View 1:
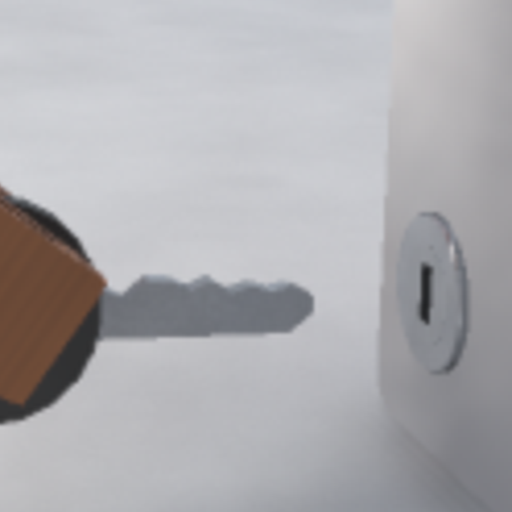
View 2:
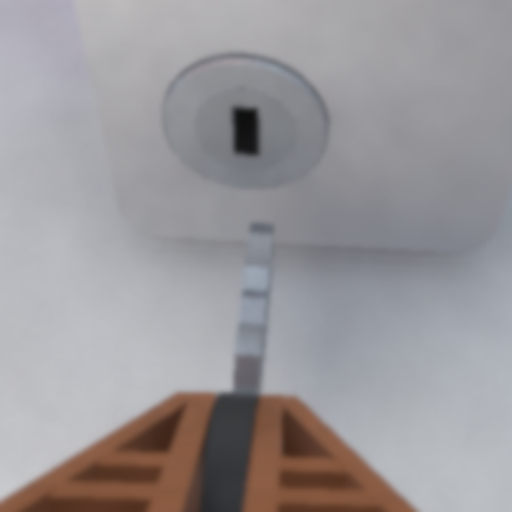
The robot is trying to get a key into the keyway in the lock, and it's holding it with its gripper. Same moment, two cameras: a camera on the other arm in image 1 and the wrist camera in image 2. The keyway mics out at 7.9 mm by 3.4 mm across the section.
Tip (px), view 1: [310, 301]
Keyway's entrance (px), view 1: [426, 293]
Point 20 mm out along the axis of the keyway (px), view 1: [282, 305]
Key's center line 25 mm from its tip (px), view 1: [113, 307]
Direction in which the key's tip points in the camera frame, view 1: [0.93, -0.03, 0.37]
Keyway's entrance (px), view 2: [246, 131]
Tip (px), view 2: [262, 229]
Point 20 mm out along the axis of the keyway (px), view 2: [238, 253]
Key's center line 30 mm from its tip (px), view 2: [241, 444]
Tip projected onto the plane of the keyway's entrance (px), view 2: [268, 125]
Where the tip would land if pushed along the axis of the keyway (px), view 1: [435, 291]
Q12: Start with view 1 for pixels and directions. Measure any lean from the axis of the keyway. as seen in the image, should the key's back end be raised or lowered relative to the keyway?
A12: it should be lowered.
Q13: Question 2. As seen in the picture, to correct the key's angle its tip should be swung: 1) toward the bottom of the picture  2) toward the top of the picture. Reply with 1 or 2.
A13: 2
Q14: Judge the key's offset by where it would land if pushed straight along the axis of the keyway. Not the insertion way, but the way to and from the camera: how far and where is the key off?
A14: 3.1 mm too close to the camera
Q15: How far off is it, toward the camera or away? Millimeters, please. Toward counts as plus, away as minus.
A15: +3.1 mm
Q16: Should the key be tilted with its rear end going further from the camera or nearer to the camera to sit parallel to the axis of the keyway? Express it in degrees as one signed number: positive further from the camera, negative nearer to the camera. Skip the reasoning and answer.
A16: -1
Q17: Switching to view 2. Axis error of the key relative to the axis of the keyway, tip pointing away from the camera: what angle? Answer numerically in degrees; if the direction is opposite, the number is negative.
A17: 2
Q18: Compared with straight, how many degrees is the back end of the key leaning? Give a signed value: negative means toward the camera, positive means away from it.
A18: -2°
